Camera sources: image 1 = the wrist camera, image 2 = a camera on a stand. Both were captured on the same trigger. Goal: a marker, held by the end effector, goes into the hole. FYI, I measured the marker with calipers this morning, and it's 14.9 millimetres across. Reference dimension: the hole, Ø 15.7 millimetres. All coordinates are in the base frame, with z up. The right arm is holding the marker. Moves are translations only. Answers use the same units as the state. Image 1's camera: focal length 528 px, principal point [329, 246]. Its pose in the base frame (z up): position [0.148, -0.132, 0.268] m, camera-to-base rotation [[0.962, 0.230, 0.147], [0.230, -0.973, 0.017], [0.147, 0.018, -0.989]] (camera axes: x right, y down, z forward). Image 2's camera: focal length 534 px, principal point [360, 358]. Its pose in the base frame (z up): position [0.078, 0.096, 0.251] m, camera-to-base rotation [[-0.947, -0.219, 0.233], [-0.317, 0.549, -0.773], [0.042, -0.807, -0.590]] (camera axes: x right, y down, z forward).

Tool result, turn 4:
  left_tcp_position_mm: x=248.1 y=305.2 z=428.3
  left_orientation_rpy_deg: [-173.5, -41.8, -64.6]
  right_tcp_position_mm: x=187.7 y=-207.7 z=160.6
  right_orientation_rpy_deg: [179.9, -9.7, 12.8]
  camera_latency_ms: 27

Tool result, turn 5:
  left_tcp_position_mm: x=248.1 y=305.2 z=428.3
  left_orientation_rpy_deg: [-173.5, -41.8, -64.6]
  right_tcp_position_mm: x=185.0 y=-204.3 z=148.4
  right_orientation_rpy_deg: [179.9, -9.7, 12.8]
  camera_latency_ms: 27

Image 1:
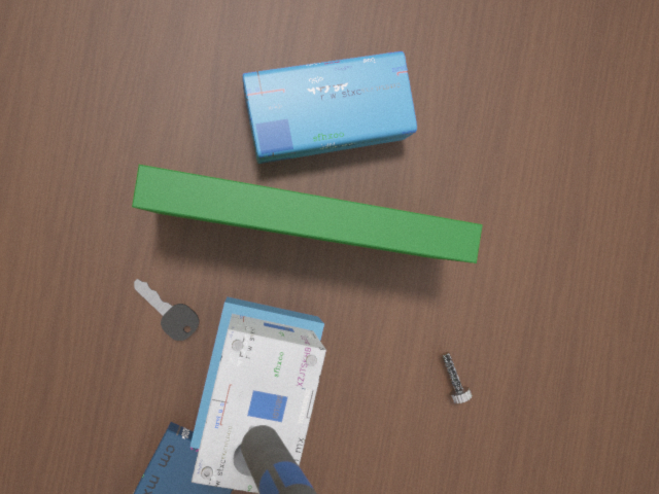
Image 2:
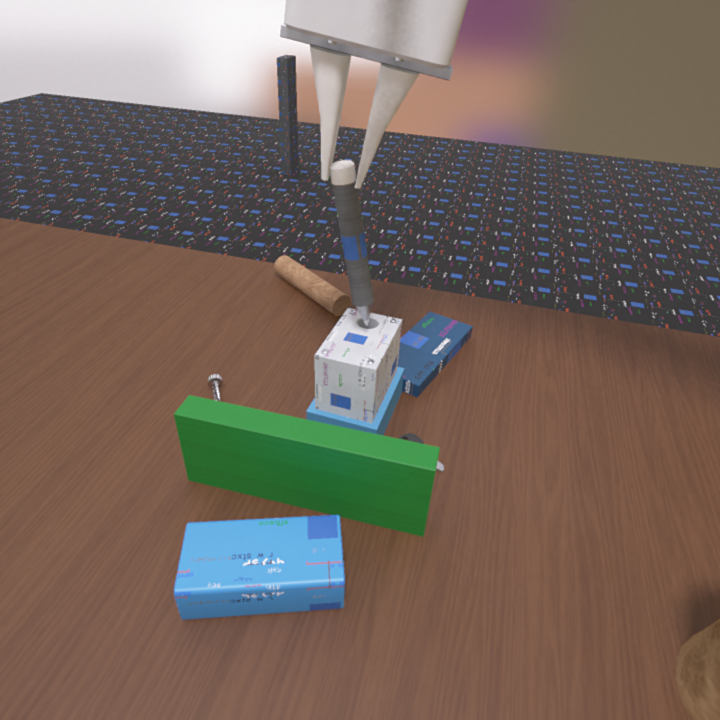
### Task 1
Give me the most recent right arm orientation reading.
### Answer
[179.9, -9.7, 12.8]
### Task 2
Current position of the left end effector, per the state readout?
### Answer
x=248.1 y=305.2 z=428.3
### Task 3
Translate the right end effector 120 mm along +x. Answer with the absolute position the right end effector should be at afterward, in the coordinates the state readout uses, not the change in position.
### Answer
x=305.0 y=-204.3 z=148.4
